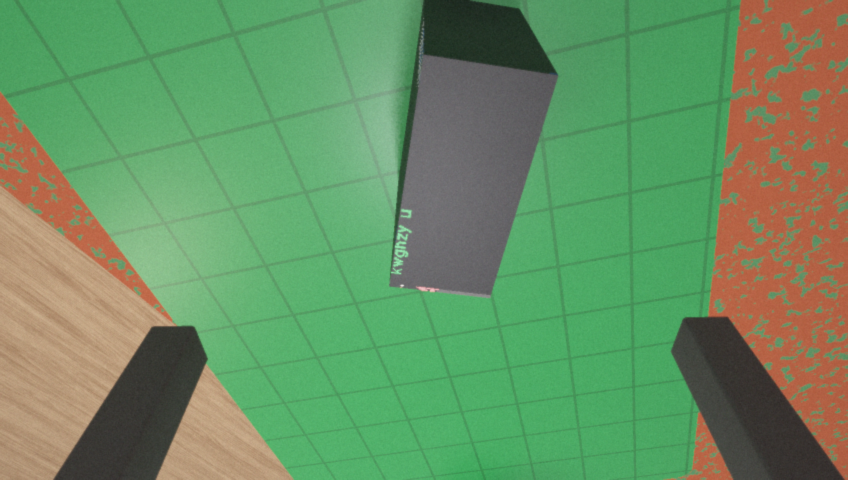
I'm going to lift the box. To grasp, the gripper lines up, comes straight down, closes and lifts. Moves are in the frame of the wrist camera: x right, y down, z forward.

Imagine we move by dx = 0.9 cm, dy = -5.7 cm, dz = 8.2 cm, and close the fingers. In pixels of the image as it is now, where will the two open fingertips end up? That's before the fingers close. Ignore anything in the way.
[319, 144] and [591, 138]

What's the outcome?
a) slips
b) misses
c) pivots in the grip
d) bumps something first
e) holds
e

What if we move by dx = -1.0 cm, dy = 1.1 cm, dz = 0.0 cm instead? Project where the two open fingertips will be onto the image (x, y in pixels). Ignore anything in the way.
[155, 394] and [628, 387]

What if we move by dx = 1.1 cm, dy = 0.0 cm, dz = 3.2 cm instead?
[291, 320] and [660, 313]

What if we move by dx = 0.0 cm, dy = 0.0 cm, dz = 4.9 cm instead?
[269, 312] and [596, 306]
